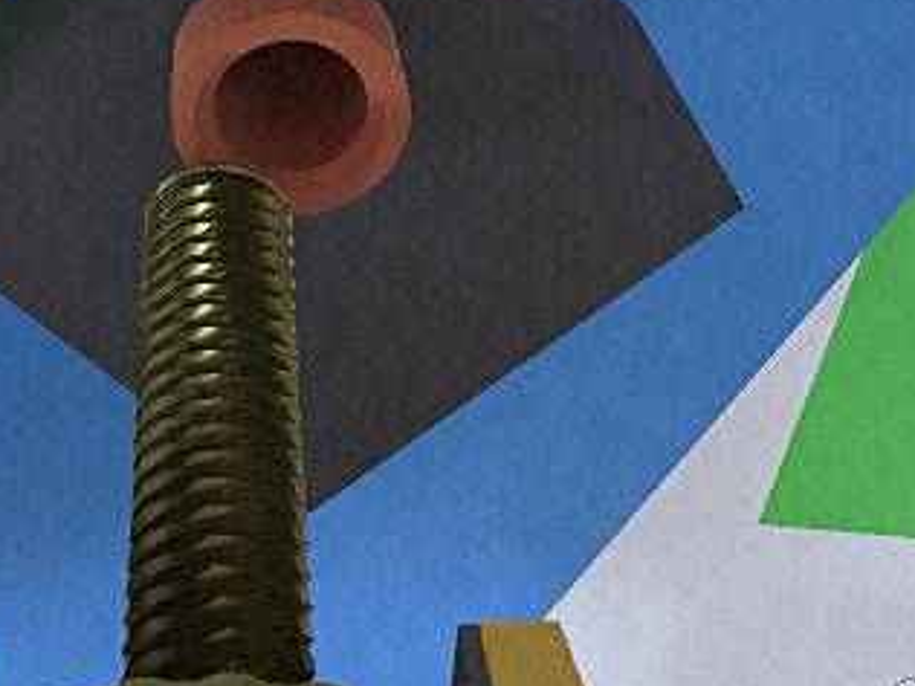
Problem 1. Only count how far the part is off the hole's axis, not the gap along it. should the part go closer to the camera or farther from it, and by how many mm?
closer to the camera, 9.9 mm
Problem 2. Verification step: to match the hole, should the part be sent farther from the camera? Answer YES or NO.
NO
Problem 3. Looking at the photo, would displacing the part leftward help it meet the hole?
No
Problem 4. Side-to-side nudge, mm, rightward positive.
8.4 mm
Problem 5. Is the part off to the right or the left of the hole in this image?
The left
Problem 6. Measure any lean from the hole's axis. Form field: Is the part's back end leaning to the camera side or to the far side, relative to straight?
The back end leans 12° to the far side.
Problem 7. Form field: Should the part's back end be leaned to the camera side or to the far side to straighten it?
The back end should be leaned 12° to the camera side.
